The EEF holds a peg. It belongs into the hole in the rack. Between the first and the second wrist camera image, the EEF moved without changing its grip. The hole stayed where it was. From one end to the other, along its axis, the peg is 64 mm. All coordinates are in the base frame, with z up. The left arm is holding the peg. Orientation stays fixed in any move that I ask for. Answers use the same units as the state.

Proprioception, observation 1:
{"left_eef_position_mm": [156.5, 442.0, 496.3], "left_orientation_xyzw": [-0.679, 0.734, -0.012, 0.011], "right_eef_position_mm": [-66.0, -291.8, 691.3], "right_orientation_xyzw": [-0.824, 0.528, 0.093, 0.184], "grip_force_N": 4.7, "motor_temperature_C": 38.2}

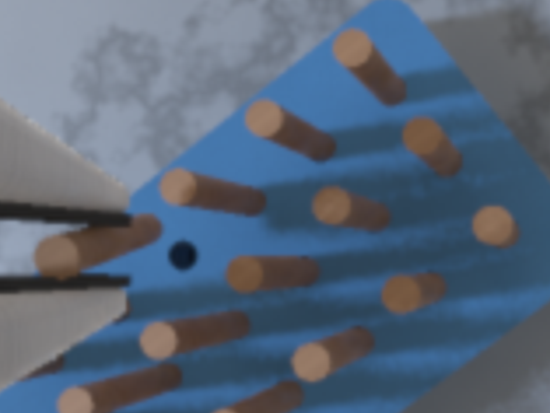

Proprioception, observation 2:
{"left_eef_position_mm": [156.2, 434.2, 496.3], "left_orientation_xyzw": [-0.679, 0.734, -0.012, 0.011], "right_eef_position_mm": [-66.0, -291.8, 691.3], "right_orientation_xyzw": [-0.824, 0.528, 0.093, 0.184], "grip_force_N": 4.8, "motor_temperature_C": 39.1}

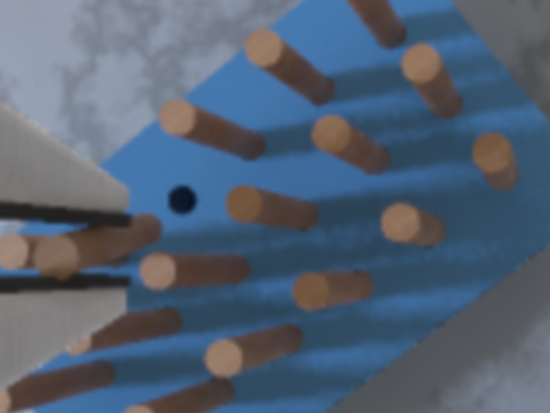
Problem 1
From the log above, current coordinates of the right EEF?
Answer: [-66.0, -291.8, 691.3]
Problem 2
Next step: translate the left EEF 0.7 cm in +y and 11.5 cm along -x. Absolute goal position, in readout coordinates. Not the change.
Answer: [41.2, 441.2, 496.3]
